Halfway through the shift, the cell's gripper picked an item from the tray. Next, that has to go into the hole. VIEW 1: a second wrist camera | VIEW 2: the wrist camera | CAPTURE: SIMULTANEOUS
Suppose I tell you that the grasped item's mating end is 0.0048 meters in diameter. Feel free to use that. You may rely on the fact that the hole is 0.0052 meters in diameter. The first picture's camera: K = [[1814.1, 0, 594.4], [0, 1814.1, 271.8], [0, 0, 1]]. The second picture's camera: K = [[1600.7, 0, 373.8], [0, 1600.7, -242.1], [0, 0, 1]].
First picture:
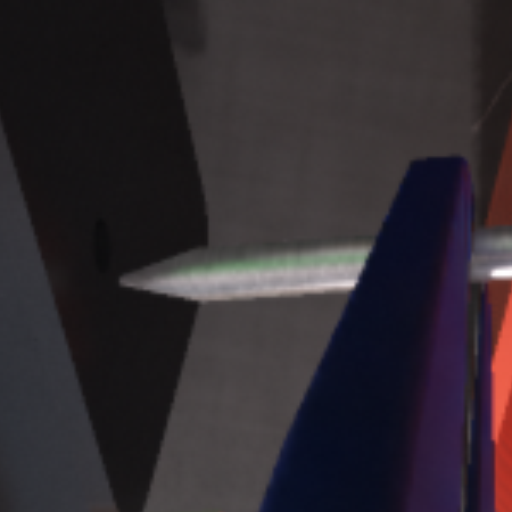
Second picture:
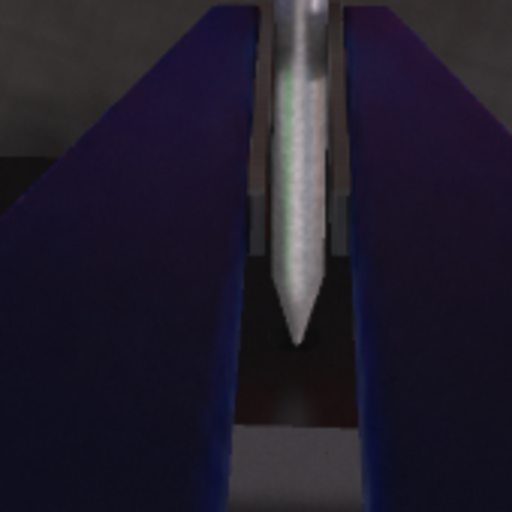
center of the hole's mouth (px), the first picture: [101, 246]
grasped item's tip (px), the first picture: [120, 280]
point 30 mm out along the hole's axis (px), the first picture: [427, 232]
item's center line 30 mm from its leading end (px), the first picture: [453, 256]
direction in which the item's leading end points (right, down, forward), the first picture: [-1.00, 0.07, 0.06]
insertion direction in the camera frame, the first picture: [-1.00, 0.04, 0.03]
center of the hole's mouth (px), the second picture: [295, 337]
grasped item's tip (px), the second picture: [297, 342]
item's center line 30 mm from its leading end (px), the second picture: [301, 41]
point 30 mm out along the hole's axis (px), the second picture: [312, 47]
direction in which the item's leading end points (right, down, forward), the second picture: [-0.02, 0.98, 0.22]
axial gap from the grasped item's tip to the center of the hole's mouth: 2.8 mm
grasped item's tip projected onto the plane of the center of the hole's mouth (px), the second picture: [295, 368]
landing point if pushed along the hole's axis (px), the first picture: [89, 281]
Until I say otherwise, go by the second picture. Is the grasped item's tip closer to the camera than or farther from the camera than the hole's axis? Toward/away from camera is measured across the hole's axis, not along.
closer
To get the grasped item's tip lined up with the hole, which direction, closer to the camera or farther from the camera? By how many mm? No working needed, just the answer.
farther, 5.3 mm
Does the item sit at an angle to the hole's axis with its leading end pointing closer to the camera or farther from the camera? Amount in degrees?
0°
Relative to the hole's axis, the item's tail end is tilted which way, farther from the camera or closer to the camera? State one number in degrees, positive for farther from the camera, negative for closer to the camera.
0
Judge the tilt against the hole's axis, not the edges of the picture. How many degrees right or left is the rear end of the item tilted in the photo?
2° left.
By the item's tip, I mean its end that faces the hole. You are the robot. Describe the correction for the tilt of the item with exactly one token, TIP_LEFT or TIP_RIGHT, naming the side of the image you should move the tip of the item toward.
TIP_LEFT
